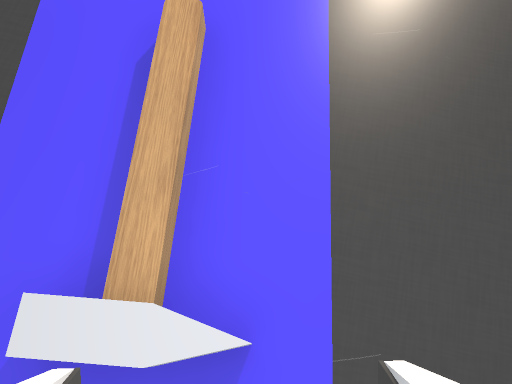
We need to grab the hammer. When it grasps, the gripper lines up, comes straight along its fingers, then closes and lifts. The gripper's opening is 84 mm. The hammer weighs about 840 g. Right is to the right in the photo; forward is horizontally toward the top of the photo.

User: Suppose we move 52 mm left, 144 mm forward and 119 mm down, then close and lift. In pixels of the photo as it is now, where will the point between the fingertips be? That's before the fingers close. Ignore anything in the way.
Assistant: (166, 134)

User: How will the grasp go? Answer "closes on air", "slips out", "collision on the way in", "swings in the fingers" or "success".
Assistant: swings in the fingers

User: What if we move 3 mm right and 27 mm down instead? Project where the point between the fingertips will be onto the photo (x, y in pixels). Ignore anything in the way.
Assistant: (241, 372)

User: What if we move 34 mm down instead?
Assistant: (234, 371)
